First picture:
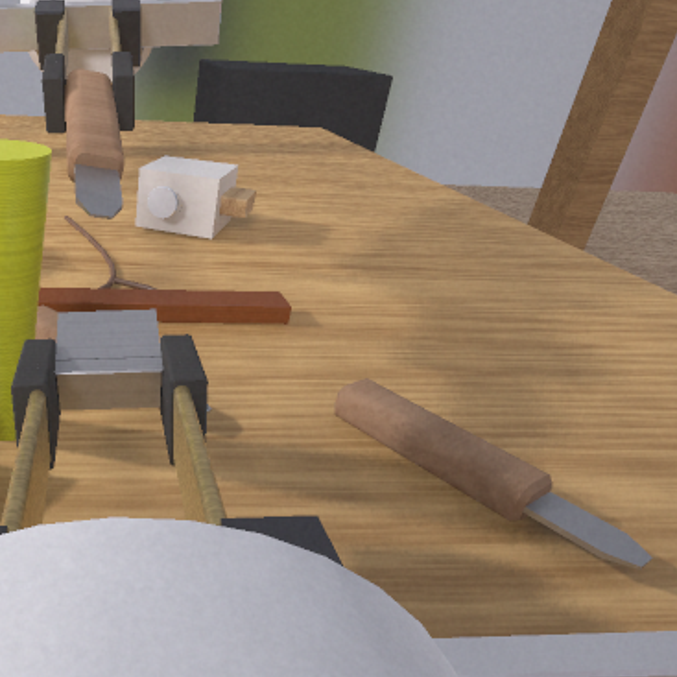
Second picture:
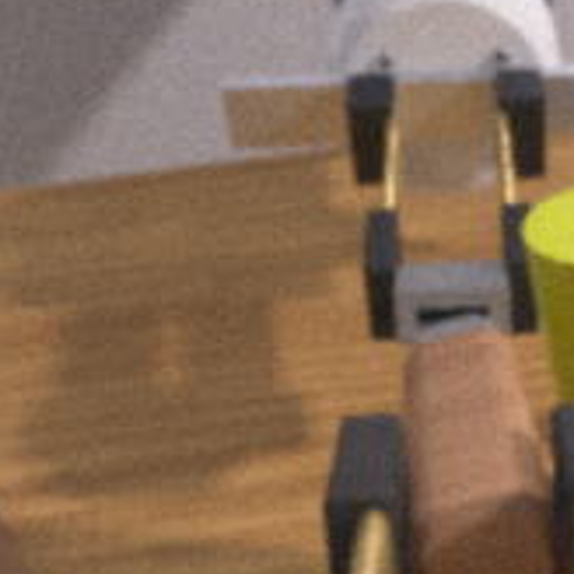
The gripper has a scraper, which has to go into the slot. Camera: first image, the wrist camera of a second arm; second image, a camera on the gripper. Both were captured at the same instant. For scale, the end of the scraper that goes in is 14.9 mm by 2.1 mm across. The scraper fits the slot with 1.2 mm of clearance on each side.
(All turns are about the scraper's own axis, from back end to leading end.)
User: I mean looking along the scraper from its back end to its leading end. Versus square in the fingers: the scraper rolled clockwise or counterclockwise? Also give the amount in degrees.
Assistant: counterclockwise, 13°
